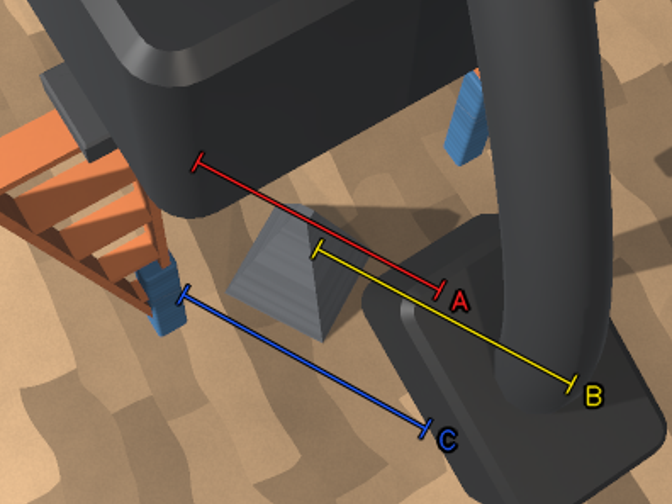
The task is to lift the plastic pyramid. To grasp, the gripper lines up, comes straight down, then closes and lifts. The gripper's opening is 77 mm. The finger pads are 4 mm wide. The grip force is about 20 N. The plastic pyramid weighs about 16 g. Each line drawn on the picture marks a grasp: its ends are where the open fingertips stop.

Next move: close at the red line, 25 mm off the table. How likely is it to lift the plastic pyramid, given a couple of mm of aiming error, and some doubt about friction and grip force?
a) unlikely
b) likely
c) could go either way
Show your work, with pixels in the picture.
Open fingertips: (197, 162) and (439, 290)
Way in: clear.
The fingers overlap it by 14 mm from their tips.
Width at the pads: 15 mm
Once gripped, the pads press on it about 15° from head-on.
Weight: about 16 g
Center of mass: (300, 256), 6 mm horizontally from the middle of where it's gripped
The pads can hold that.
Answer: b
